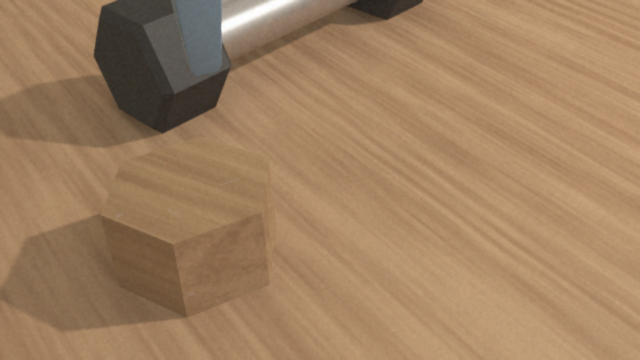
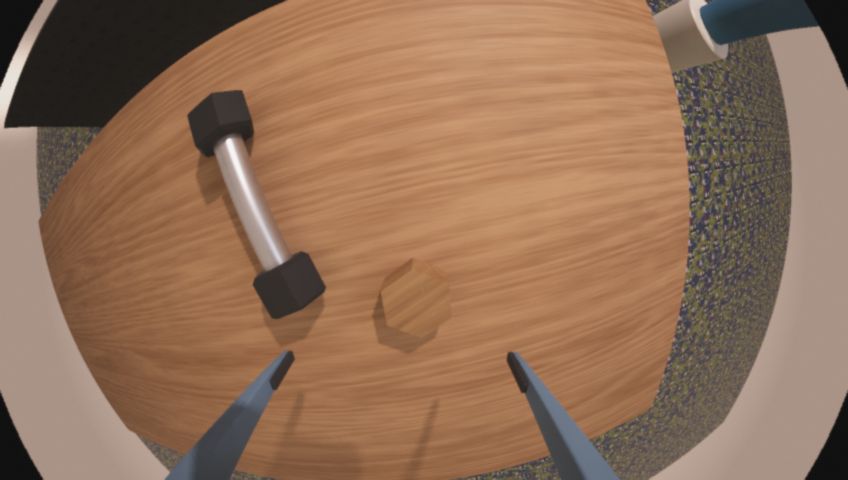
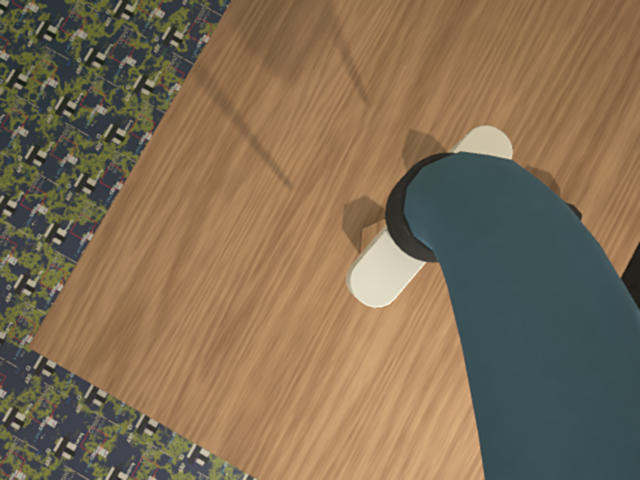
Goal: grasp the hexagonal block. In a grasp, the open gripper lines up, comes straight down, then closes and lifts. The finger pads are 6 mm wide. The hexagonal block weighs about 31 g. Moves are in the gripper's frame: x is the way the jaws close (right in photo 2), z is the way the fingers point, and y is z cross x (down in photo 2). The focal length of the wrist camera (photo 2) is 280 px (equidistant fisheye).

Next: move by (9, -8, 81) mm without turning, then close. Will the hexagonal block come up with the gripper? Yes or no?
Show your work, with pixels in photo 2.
Open fingertips: (344, 284) and (488, 283)
Their height above the table: 8 mm
Way in: clear.
The fingers overlap it by 20 mm from their tips.
Width at the pads: 45 mm
Once gripped, the pads press on it about 5° from head-on.
Weight: about 31 g
Center of mass: (416, 297), 8 mm horizontally from the middle of where it's gripped
The pads can hold that.
Answer: Yes

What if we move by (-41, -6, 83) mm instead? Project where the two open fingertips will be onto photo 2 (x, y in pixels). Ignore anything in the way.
(286, 284) and (421, 286)

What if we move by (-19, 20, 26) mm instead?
(289, 353) and (460, 358)

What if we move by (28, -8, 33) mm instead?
(354, 314) and (534, 309)
